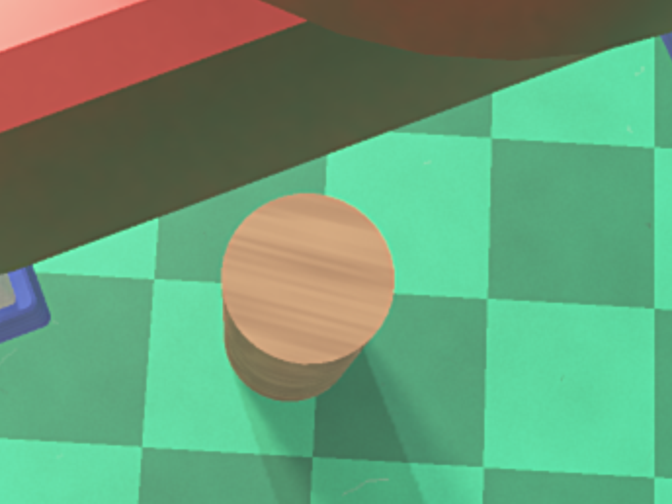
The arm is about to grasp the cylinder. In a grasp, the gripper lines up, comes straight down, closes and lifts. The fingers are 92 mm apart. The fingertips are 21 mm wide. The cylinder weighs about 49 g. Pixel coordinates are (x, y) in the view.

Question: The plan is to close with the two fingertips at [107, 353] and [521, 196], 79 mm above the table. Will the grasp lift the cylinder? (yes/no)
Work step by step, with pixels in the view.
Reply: Way in: clear.
The fingers overlap it by 8 mm from their tips.
Width at the pads: 34 mm
Once gripped, the pads press on it head-on.
Weight: about 49 g
Center of mass: [297, 311], 1 mm horizontally from the middle of where it's gripped
The pads can hold that.
Answer: yes
